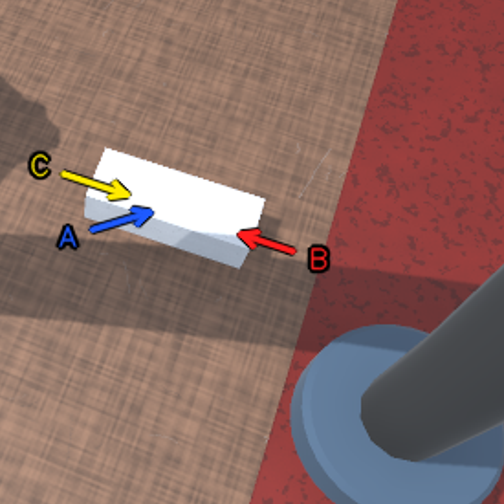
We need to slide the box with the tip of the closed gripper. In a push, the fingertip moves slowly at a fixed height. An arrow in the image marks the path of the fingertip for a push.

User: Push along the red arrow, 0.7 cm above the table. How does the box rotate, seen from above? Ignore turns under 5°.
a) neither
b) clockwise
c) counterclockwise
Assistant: a
